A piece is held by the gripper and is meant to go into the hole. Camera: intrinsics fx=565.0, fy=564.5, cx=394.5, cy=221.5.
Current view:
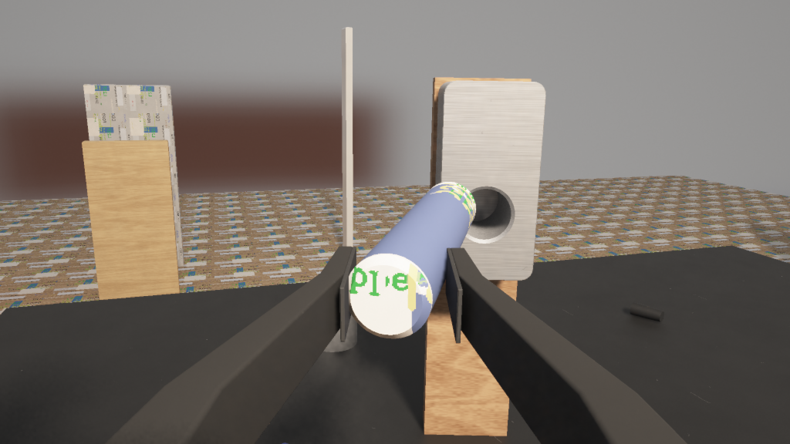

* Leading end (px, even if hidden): [449, 207]
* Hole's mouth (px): [485, 215]
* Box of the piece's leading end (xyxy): [428, 185, 471, 227]
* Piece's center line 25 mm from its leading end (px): [440, 221]
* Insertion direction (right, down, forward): [0.01, -0.23, 0.97]
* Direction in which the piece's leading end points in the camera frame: [0.24, -0.24, 0.94]
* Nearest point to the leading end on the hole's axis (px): [494, 228]
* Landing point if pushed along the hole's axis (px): [445, 195]
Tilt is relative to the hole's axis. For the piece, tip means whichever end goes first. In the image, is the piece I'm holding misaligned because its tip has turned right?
Yes
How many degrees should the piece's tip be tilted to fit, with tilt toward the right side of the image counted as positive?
-13°
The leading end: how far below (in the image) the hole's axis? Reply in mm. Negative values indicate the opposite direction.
-9.6
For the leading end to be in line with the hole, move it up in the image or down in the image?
Down
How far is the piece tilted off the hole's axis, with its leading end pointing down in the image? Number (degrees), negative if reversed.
-1
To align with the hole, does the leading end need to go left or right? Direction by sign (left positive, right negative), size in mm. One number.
-19.3
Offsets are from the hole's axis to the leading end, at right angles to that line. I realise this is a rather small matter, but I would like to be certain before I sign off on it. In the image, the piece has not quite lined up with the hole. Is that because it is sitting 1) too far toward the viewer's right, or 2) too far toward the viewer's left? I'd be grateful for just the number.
2
